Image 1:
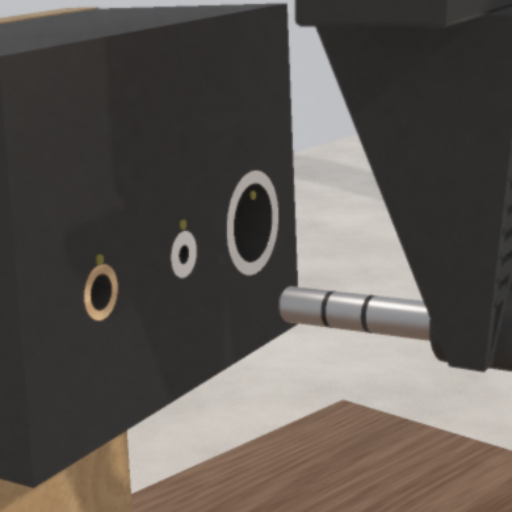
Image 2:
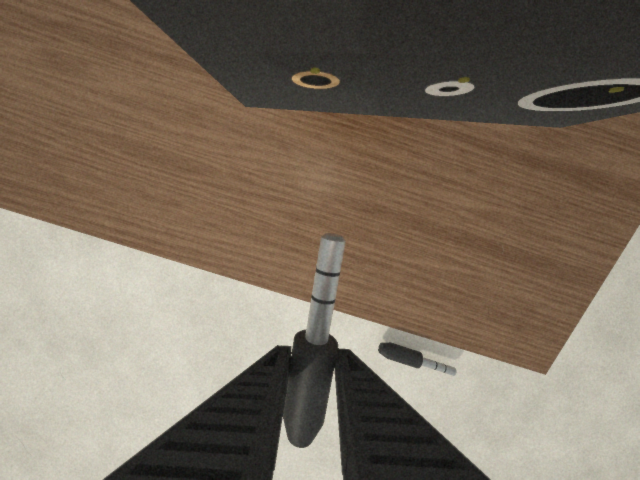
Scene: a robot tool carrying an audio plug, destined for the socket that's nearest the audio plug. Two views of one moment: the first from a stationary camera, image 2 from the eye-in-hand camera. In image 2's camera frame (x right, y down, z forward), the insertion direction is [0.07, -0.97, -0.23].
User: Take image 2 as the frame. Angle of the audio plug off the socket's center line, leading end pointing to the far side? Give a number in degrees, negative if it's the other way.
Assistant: 2

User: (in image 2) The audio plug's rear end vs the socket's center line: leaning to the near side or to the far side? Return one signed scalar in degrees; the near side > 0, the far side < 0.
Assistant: 2

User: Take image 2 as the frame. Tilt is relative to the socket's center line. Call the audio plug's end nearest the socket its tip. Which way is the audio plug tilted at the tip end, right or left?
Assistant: Right

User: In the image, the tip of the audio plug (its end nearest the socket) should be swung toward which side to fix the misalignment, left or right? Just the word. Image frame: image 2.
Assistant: left

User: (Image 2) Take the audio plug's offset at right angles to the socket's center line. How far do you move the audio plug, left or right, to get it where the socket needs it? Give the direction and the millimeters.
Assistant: 7.3 mm left
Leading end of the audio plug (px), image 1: (285, 303)
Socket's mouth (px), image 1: (101, 292)
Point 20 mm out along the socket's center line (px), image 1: (191, 305)
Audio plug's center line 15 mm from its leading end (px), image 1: (361, 312)
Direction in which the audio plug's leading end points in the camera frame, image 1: [-0.73, -0.03, 0.68]
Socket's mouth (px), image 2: (315, 80)
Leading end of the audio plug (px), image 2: (334, 235)
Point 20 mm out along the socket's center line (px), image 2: (309, 172)
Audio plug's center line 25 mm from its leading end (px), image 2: (318, 324)
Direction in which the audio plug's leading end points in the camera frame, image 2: [0.15, -0.97, -0.20]
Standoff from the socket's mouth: 0.0349 m
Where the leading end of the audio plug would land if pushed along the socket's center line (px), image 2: (348, 82)
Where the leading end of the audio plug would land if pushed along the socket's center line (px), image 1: (122, 281)

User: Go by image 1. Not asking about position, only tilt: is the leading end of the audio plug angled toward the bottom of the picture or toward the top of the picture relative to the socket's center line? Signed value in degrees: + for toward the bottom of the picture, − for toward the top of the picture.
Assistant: 1
